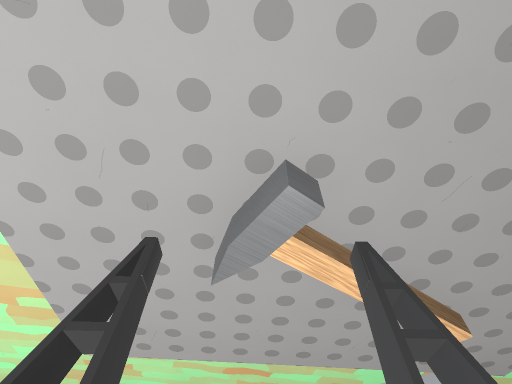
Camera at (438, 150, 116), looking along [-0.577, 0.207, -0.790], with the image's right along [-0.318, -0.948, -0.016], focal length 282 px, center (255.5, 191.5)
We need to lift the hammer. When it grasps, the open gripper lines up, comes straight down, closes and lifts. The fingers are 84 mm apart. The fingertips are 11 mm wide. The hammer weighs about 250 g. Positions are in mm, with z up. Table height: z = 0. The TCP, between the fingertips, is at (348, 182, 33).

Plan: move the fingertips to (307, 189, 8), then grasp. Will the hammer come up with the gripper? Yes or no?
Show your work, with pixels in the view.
Open fingertips: (197, 259) and (337, 262)
Their height above the table: 8 mm
Way in: a finger hits the hammer at (339, 279).
Answer: No
